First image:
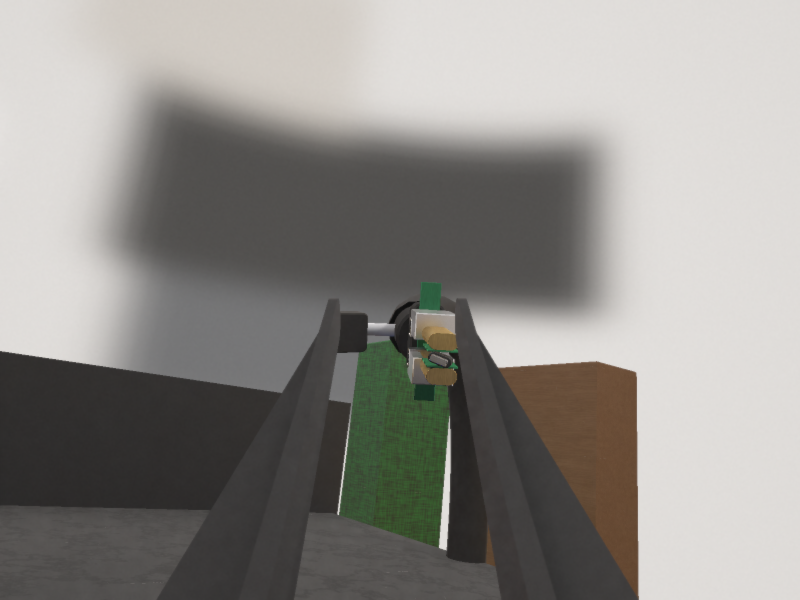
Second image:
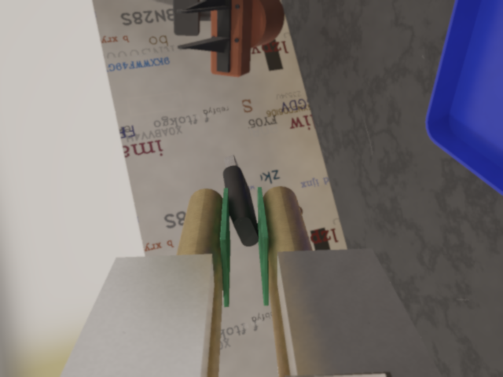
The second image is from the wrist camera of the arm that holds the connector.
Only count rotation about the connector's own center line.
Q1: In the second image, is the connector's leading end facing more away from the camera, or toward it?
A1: away

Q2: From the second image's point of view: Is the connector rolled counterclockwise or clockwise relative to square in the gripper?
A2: counterclockwise

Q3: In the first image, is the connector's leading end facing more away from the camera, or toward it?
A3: toward

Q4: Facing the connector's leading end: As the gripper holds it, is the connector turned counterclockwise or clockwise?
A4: clockwise
